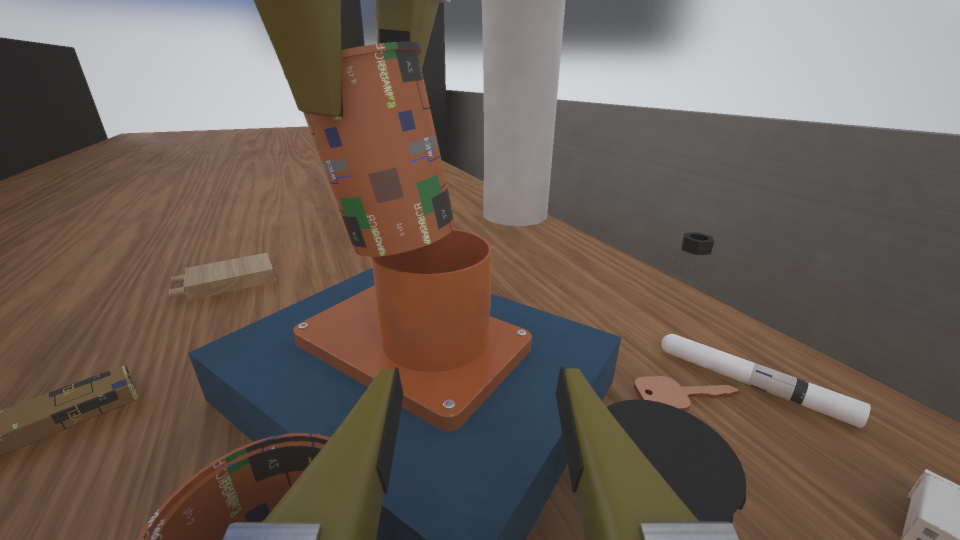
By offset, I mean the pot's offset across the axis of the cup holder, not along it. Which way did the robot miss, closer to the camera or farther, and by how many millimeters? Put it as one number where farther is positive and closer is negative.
-6.1 mm
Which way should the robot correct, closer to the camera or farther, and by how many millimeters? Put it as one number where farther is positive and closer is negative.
+6.1 mm
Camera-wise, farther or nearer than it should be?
Nearer
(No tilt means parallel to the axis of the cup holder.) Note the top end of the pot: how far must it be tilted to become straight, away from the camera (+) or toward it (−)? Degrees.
-4°
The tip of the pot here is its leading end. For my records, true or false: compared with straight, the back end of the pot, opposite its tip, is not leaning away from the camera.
False
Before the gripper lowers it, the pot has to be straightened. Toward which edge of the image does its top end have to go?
Right
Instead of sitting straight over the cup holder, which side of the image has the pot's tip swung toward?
Right
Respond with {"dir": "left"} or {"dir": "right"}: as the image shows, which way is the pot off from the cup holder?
{"dir": "left"}
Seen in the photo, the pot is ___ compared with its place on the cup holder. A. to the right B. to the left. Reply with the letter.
B
